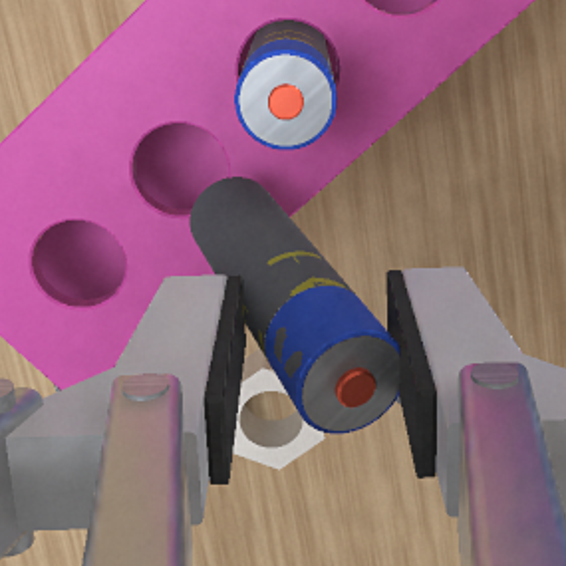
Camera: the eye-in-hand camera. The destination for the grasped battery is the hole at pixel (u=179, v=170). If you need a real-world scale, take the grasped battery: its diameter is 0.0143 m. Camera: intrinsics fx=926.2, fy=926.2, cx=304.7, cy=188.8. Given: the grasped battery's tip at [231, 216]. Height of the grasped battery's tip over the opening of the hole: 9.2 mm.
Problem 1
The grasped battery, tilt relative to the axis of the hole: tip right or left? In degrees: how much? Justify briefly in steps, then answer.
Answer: Tip at [231, 216]
50 mm back along its center line: [353, 384]
If it were straight, that would be at [201, 355]
The difference has a component of 157.6 px right
At about 8.64 px/mm, that's 157.6 / 8.64 = 18.2 mm
Its tail end leans asin(18.2 / 50) = 21° that way, so its tip points left
=> 21 degrees left

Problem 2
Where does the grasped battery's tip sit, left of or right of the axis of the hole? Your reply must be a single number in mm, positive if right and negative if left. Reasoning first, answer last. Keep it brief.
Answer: Tip at [231, 216], hole at [179, 170]
Gap along the axis ≈ 9.2 mm
Pushed straight in, it lands at [235, 200]
Its miss has a component of 61.9 px right
Scale that way ≈ 5.83 px/mm
Offset = 61.9 / 5.83 = 10.6 mm
=> +10.6

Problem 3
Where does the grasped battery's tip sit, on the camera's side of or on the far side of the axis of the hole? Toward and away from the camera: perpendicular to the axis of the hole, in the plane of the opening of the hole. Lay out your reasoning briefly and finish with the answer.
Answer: Tip at [231, 216], hole at [179, 170]
Gap along the axis ≈ 9.2 mm
Pushed straight in, it lands at [235, 200]
Its miss has a component of 10.5 px away from the camera
Scale that way ≈ 5.54 px/mm
Offset = 10.5 / 5.54 = 1.9 mm
=> far side

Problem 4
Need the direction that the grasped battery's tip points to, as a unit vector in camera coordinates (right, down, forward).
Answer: [-0.35, -0.37, 0.86]

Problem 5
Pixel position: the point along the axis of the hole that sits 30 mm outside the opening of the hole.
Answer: [153, 226]

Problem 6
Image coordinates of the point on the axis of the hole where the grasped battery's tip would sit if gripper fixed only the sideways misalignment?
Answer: [172, 185]
